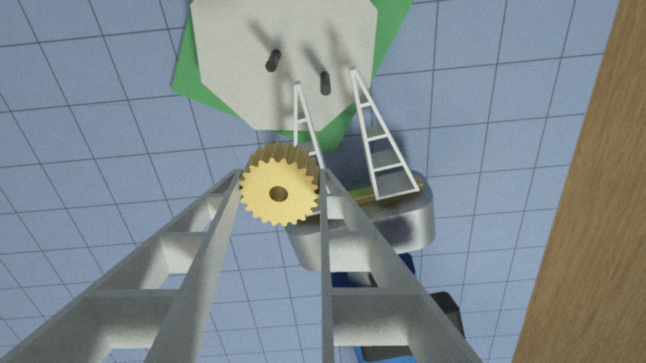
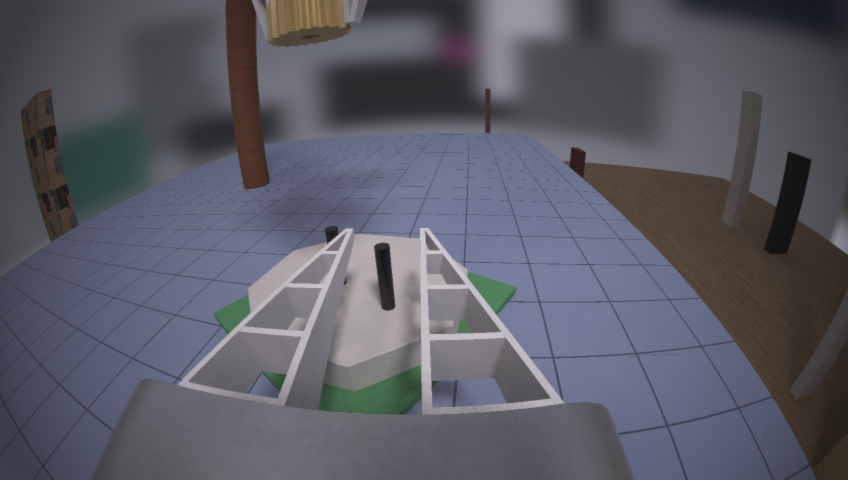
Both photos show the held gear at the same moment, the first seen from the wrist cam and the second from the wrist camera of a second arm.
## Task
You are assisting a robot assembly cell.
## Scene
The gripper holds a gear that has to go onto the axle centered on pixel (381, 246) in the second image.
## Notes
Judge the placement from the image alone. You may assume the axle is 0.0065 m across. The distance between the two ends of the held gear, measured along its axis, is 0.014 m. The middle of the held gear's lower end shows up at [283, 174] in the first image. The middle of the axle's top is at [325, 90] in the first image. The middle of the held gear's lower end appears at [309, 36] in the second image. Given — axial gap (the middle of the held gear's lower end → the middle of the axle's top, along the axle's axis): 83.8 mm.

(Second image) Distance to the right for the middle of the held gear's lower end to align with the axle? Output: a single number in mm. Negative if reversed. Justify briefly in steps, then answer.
Leading end at [309, 36], axle at [381, 246]
Gap along the axis ≈ 83.8 mm
Pushed straight on, it lands at [333, 251]
Its miss has a component of 48.4 px to the left
Scale that way ≈ 2.43 px/mm
Offset = 48.4 / 2.43 = 19.9 mm
Final answer: 19.9
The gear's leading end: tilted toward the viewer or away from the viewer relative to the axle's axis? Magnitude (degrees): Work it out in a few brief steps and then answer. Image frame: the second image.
If it were straight, the gear would be seen about 101° from end-on
It's seen about 102° from end-on
Its back end leans 102 - 101 = 1° away from the viewer, so its leading end points toward the viewer
Final answer: 1 degree toward
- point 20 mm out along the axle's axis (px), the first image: [326, 102]
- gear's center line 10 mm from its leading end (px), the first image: [280, 187]
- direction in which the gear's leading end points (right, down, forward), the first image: [0.03, -0.52, 0.85]
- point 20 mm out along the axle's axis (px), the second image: [377, 199]
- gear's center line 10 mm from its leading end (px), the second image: [307, 11]
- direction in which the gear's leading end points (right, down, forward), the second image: [0.08, 0.90, 0.42]
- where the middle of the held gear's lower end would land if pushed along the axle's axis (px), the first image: [294, 103]
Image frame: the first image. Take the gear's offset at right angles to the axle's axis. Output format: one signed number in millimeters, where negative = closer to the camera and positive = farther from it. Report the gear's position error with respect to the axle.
8.8
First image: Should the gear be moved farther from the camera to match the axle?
No
